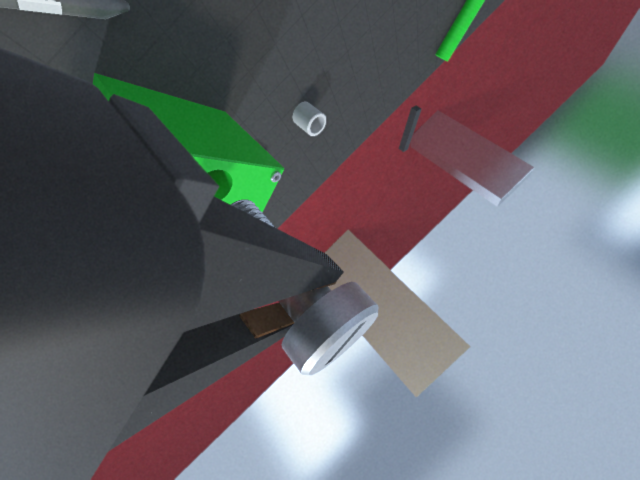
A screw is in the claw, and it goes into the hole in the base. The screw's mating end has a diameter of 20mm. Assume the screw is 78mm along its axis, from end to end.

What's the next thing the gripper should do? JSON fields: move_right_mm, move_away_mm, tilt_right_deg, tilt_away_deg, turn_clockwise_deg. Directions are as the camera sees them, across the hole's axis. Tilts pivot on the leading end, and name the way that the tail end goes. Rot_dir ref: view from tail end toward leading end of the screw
{"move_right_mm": -0.3, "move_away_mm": -0.1, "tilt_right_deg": 0, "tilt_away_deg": 0, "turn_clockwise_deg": 0}
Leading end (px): (237, 214)
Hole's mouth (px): (213, 187)
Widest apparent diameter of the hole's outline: 42 px
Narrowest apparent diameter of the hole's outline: 30 px
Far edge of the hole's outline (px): (223, 198)
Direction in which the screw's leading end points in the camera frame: [-0.62, -0.66, 0.43]
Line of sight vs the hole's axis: 45 deg
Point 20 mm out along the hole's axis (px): (233, 211)
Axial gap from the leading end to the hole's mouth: 23.0 mm
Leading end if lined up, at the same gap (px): (236, 215)
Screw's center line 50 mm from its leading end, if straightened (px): (299, 289)
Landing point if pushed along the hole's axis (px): (214, 187)
